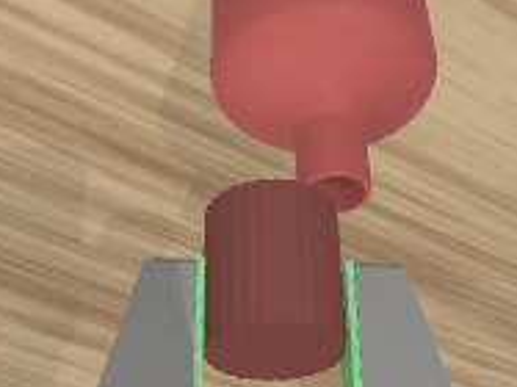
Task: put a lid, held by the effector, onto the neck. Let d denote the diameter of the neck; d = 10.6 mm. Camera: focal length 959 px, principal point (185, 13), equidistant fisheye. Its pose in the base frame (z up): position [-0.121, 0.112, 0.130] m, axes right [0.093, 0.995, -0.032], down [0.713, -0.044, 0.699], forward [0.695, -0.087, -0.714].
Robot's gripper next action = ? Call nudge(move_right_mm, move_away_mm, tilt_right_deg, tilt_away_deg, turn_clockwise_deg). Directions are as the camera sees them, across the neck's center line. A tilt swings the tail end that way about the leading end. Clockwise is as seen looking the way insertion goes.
nudge(8.4, 13.6, 0, -1, 0)
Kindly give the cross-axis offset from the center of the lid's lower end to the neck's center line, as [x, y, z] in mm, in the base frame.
[13.3, 8.9, 0.0]
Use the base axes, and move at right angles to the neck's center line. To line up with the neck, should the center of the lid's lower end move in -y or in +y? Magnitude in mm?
8.9 mm +y
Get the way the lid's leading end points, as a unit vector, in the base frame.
[-0.01, 0.00, -1.00]
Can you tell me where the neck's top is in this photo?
(334, 194)
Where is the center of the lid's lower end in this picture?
(270, 216)
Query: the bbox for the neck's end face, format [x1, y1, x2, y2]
[297, 172, 372, 215]
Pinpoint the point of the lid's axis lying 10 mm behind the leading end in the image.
(273, 288)
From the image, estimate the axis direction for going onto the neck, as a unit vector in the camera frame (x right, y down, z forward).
[0.03, -0.70, 0.71]
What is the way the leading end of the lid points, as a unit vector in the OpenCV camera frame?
[0.03, -0.71, 0.71]
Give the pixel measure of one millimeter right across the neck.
7.1
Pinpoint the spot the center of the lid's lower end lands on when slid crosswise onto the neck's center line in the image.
(340, 268)
